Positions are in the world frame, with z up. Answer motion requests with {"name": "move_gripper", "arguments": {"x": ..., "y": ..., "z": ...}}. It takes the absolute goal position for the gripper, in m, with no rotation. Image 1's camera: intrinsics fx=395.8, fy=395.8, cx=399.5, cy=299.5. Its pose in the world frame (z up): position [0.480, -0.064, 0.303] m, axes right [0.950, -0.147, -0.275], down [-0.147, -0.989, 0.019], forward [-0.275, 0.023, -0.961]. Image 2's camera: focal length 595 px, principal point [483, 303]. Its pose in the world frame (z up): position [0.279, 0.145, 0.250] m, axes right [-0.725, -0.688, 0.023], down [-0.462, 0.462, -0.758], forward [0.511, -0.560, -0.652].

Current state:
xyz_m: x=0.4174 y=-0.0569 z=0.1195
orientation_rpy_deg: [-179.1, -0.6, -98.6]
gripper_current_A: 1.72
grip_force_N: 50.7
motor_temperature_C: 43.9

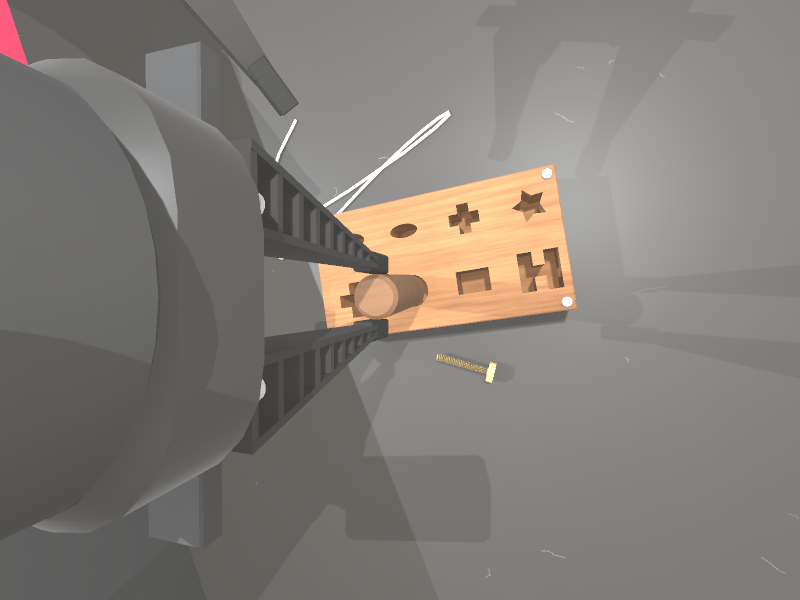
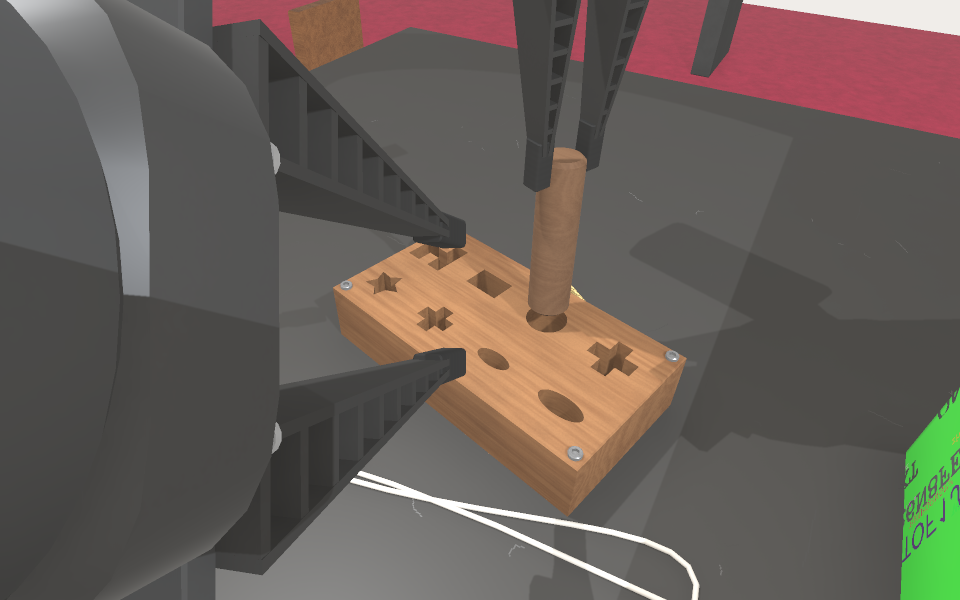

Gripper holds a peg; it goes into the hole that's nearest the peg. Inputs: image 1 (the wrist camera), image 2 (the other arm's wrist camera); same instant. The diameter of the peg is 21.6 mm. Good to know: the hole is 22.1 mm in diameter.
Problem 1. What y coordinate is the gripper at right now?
-0.0569 m
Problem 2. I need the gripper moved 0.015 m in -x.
{"name": "move_gripper", "arguments": {"x": 0.4024, "y": -0.0569, "z": 0.1195}}
